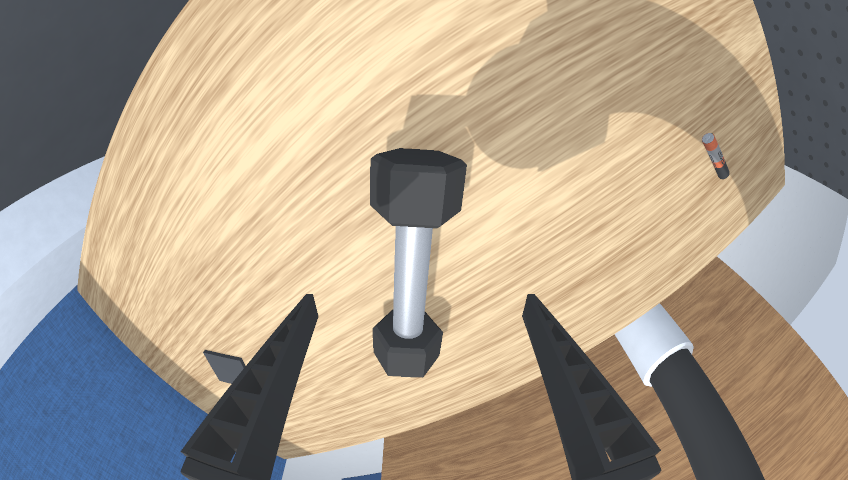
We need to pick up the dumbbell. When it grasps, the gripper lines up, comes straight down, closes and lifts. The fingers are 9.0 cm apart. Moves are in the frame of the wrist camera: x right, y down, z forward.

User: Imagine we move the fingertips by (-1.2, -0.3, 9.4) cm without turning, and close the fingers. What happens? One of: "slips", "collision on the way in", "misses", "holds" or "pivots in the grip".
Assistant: holds

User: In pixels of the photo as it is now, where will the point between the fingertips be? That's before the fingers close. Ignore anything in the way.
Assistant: (405, 275)

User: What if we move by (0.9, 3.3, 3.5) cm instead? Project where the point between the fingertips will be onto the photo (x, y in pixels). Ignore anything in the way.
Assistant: (438, 352)

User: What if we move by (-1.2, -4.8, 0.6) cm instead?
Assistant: (391, 195)

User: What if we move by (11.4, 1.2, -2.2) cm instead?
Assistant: (672, 329)

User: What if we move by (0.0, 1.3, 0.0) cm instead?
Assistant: (420, 338)

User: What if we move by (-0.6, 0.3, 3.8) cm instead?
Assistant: (410, 297)

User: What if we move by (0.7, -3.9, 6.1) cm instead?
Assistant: (432, 221)

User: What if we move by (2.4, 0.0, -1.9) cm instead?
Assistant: (486, 318)

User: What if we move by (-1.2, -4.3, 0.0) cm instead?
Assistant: (391, 204)
